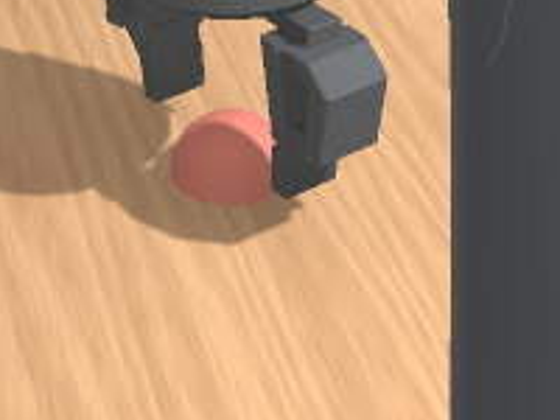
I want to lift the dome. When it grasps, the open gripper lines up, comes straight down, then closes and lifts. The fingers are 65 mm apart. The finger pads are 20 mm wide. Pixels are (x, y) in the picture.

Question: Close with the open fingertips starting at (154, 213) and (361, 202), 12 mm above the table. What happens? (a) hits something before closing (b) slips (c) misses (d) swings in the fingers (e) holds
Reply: c
